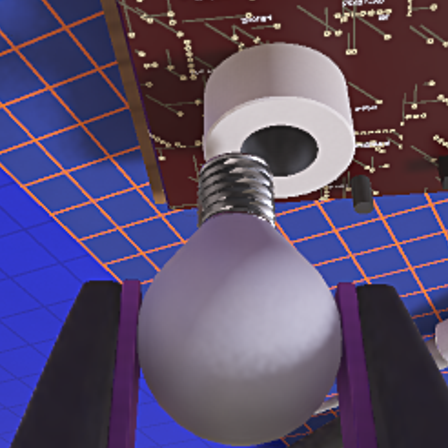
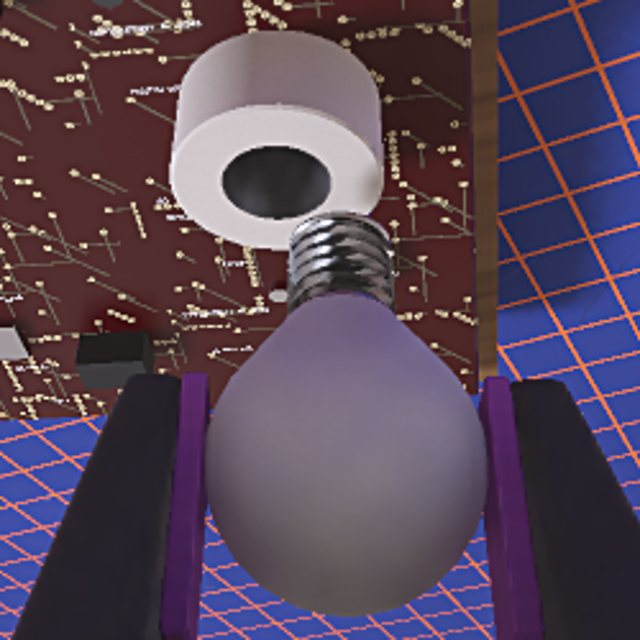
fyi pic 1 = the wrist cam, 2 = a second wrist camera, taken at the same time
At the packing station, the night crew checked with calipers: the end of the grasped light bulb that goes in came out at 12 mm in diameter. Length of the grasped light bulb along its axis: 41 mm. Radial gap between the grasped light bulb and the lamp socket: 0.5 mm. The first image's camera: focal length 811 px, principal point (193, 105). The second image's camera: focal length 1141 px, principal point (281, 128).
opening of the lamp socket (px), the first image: (279, 151)
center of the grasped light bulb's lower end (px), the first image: (235, 174)
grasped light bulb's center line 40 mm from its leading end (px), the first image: (240, 425)
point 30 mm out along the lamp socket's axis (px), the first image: (290, 312)
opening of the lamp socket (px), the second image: (276, 183)
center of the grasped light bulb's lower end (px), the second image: (340, 242)
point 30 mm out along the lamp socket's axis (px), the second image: (269, 409)
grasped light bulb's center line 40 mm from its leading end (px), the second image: (347, 587)
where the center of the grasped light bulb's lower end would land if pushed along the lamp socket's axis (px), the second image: (339, 197)
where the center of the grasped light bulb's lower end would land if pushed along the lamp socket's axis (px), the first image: (234, 142)
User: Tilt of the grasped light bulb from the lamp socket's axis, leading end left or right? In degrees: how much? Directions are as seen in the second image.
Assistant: 0°
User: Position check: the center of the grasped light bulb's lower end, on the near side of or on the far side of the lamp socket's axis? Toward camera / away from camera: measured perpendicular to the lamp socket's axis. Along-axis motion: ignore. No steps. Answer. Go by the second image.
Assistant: far side
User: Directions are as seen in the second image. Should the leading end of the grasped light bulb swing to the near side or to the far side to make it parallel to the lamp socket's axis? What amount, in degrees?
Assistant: near side, 1°
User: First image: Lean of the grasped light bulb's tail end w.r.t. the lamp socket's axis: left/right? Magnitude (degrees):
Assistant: 0°
